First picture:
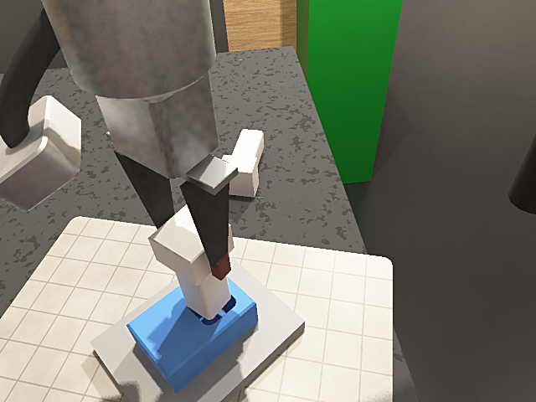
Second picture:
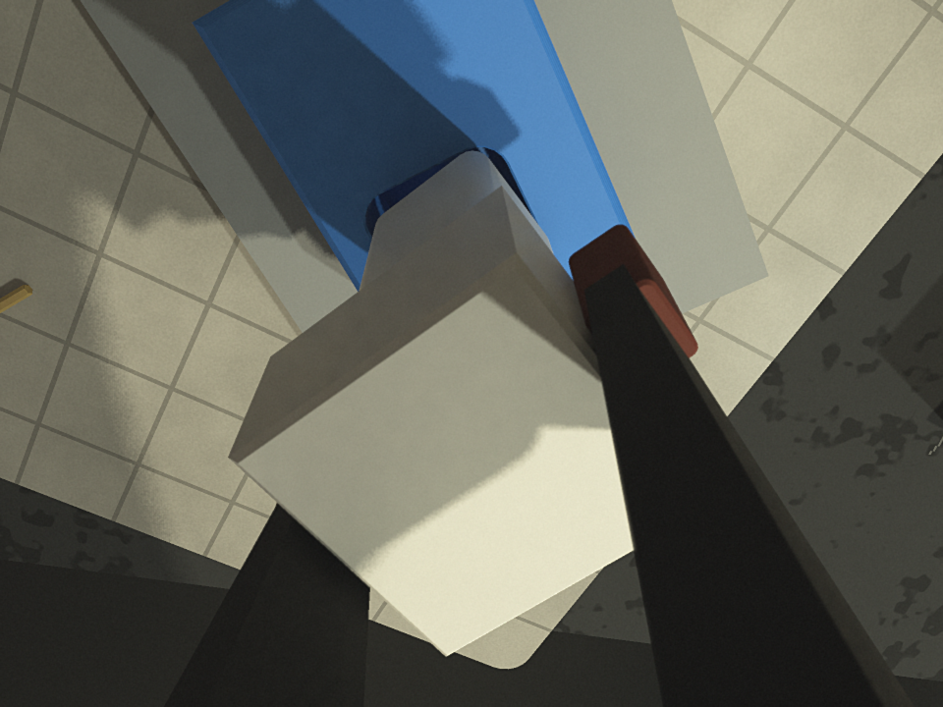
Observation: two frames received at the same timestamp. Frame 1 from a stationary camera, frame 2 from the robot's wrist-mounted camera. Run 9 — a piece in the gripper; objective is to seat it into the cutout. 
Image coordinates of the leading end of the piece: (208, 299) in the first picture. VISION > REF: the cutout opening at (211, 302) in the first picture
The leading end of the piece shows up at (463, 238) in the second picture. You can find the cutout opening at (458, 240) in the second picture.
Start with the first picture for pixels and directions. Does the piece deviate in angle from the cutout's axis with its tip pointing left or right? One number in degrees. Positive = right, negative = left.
0.4
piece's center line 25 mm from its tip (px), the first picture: (204, 283)
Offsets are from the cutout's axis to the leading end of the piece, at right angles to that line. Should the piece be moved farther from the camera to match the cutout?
No
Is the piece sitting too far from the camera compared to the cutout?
Yes
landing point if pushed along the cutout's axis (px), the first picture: (209, 302)
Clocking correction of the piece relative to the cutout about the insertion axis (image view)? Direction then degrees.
CW 10.4 deg
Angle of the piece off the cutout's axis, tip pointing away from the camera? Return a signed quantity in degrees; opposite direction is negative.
-0.9
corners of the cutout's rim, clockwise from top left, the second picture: (354, 207), (494, 137), (558, 271), (427, 331)
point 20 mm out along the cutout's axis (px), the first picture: (208, 289)
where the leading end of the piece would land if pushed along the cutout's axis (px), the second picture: (463, 233)
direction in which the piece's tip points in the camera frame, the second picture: [-0.03, -0.46, 0.89]
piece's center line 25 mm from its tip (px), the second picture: (465, 280)
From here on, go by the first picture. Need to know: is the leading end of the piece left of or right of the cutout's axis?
left
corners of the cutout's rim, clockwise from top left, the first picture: (184, 302), (214, 279), (239, 302), (208, 328)
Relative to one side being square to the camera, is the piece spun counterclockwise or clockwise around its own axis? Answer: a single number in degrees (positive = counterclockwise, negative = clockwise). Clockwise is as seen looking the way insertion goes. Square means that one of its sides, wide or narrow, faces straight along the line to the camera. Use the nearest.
35.2
